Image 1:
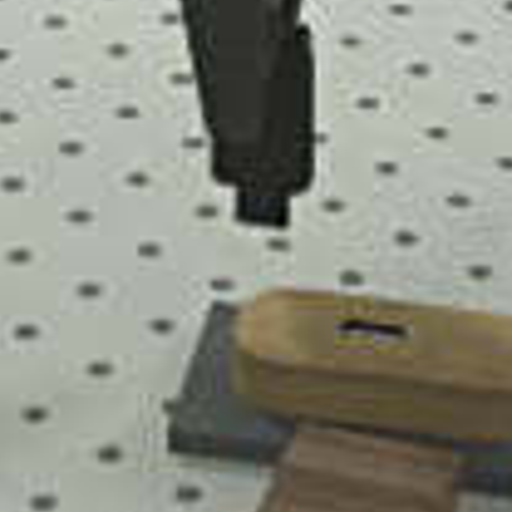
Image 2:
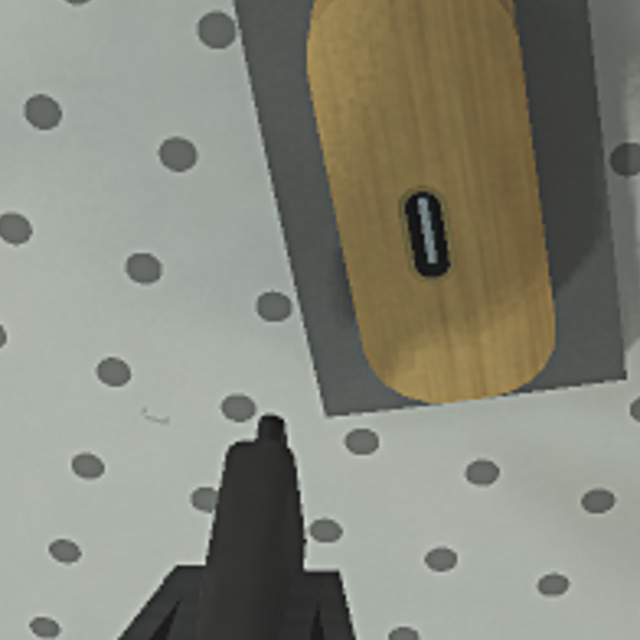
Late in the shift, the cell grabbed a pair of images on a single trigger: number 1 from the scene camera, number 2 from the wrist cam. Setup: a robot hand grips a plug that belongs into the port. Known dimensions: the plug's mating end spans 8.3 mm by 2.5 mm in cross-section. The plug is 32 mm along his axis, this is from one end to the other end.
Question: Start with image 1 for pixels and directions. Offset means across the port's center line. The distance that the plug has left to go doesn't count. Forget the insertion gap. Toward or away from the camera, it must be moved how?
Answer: Toward the camera
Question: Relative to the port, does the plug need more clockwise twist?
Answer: No.
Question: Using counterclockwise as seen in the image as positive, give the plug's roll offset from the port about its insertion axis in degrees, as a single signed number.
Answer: -6
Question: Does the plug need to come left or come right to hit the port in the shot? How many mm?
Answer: Right, 16.0 mm
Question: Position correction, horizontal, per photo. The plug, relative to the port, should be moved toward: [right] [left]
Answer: Right
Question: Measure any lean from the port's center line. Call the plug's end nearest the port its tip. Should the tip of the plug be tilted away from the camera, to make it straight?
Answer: Yes
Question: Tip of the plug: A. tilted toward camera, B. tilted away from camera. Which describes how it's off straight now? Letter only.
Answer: A
